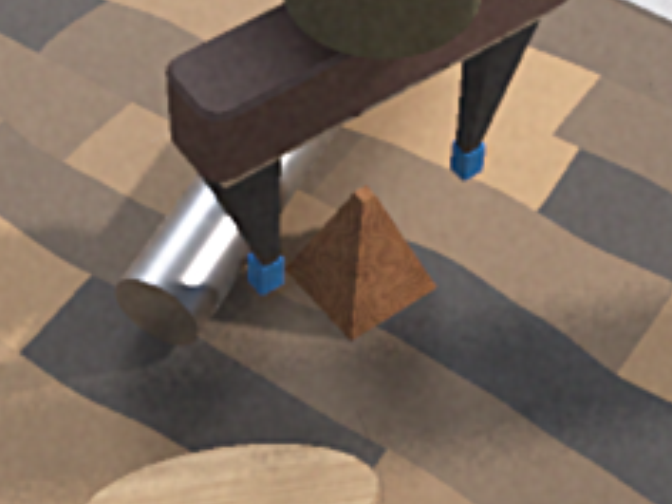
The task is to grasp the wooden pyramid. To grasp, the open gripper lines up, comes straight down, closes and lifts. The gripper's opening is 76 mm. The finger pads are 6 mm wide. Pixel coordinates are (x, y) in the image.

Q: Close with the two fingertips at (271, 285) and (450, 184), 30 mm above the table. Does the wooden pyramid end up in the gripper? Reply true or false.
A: true
